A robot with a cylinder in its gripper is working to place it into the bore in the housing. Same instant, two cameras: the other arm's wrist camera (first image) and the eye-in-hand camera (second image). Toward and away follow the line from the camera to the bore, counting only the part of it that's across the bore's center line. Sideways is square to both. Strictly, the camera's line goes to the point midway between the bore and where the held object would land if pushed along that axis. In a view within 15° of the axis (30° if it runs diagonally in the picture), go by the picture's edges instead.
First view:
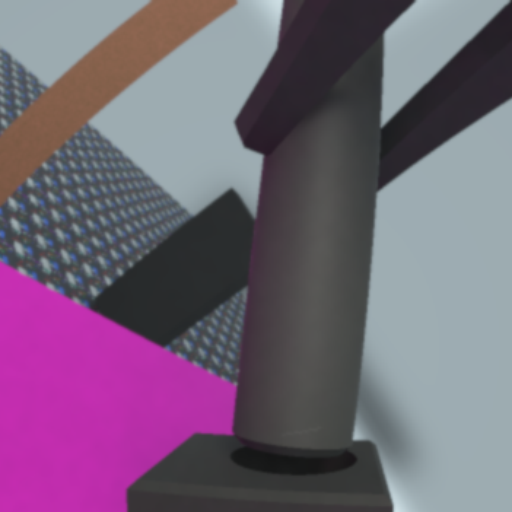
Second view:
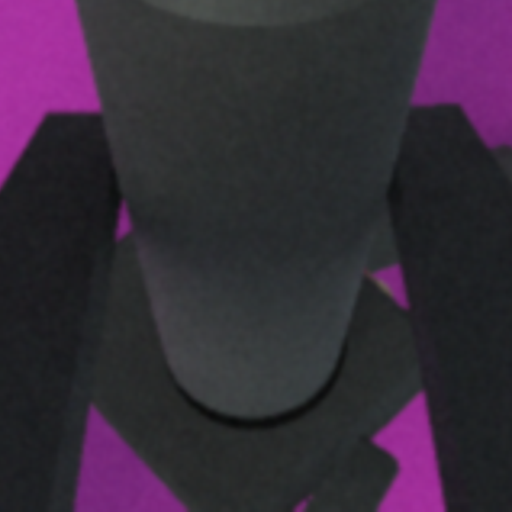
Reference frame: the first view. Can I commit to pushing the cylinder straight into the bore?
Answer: Not yet. Tilt the cylinder's back end 5 degrees left and 5 degrees toward the camera, pivoting on its leading end. Move the cylinder 0.5 mm right. Then slide it straight in.
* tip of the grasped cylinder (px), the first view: (291, 446)
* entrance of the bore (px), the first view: (293, 456)
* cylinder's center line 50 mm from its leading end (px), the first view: (318, 191)
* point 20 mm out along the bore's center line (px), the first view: (296, 352)
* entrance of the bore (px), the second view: (255, 343)
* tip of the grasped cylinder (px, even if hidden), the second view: (251, 336)
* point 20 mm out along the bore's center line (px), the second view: (235, 303)
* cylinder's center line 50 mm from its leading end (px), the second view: (253, 206)
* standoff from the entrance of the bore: 1.9 mm
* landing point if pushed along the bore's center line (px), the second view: (253, 339)
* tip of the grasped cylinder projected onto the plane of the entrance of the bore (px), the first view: (290, 456)
